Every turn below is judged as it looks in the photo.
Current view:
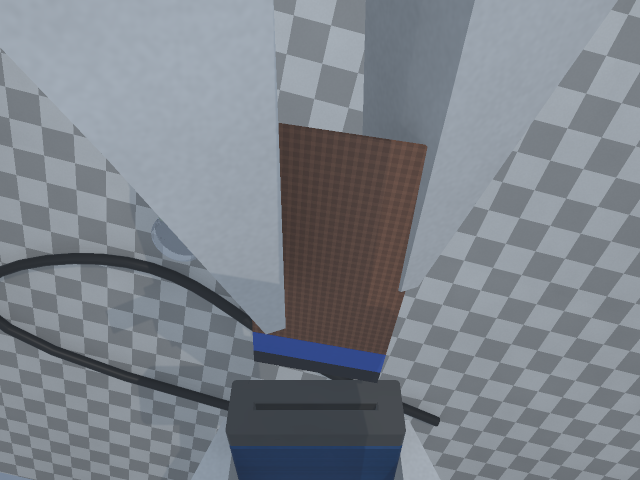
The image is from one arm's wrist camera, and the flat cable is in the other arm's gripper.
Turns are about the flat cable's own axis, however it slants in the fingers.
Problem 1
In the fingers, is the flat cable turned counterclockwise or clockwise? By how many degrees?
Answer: 30 deg clockwise
